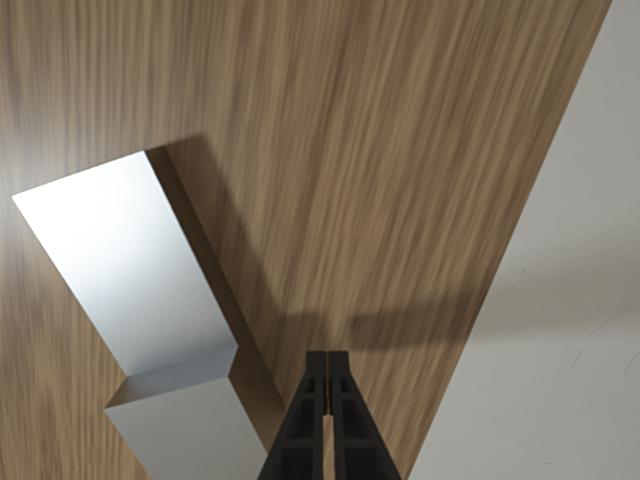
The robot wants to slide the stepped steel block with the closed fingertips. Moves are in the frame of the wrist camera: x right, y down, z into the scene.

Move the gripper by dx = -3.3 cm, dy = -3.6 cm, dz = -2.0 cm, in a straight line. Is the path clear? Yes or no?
Yes

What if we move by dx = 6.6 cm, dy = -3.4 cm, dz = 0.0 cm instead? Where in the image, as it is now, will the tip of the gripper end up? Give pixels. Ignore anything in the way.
(486, 288)

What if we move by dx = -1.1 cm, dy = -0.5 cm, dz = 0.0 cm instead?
(300, 357)
